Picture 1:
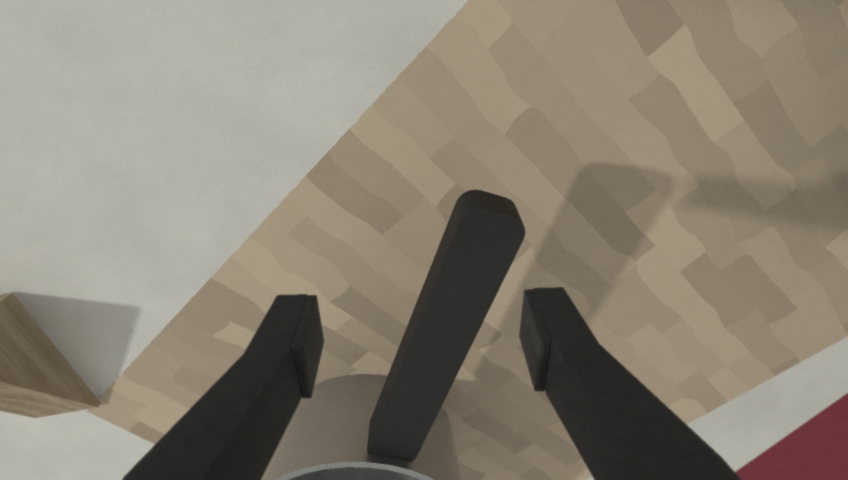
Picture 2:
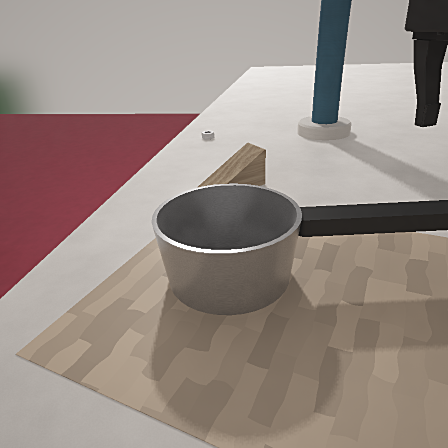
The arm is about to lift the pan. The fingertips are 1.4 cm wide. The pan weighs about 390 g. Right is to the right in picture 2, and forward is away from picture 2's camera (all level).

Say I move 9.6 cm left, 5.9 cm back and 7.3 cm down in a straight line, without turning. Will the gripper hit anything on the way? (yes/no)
yes
